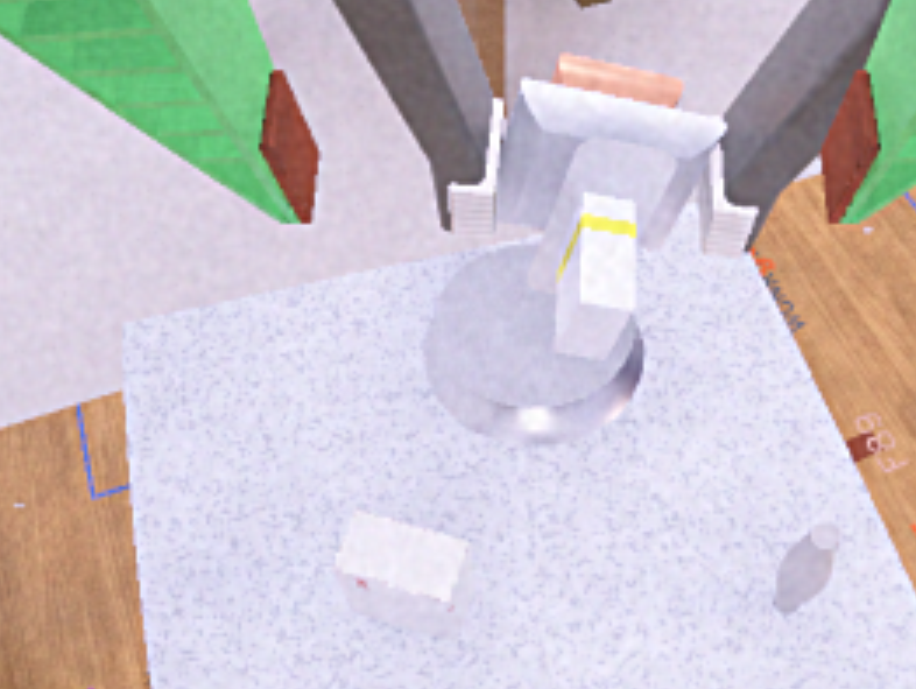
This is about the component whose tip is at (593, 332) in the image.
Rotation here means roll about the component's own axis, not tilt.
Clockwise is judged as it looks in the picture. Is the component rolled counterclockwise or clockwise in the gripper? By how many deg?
10° clockwise
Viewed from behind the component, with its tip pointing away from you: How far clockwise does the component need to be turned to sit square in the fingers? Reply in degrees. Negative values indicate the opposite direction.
10
